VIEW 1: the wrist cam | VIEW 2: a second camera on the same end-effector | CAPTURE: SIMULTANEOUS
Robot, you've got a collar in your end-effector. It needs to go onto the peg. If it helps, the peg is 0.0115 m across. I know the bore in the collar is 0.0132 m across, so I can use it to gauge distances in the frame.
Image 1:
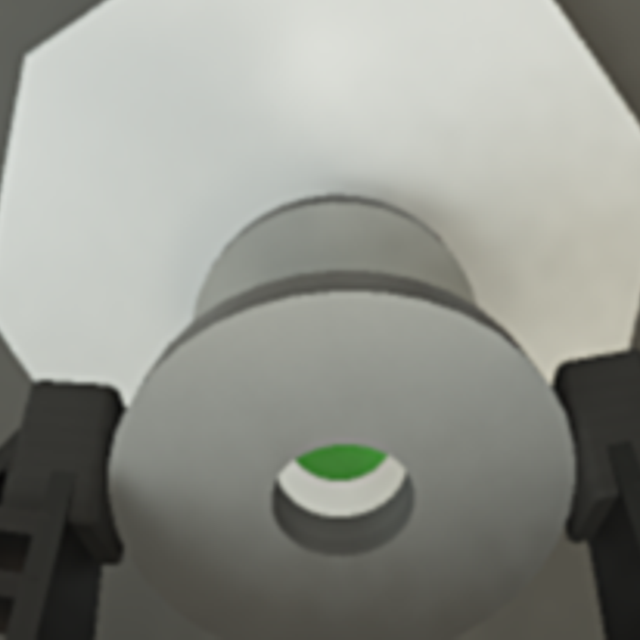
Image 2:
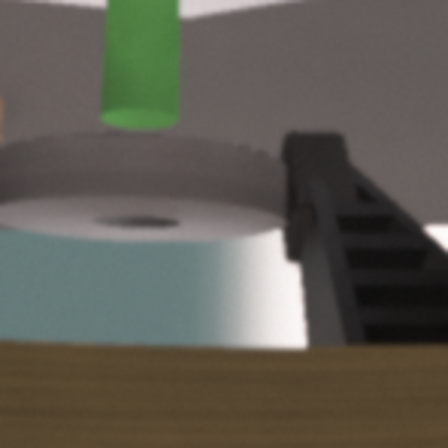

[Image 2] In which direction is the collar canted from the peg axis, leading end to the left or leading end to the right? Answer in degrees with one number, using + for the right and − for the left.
0
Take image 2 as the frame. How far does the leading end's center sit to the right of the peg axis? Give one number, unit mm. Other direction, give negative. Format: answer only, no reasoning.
0.0
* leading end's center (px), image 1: (341, 464)
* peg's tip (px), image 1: (340, 439)
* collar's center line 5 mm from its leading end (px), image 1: (342, 487)
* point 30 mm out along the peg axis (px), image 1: (347, 595)
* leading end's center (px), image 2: (137, 167)
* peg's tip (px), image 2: (139, 119)
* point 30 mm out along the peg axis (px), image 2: (133, 323)
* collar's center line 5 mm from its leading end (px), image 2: (136, 201)
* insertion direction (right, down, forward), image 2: [0.02, -0.98, 0.20]
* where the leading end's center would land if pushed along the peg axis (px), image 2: (139, 120)
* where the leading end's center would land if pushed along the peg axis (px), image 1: (340, 435)
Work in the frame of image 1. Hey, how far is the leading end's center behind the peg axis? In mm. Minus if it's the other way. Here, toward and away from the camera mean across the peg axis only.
-0.5
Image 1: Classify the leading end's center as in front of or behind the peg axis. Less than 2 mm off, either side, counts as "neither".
neither
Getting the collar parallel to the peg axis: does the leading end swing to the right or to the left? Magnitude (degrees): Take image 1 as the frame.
0 degrees
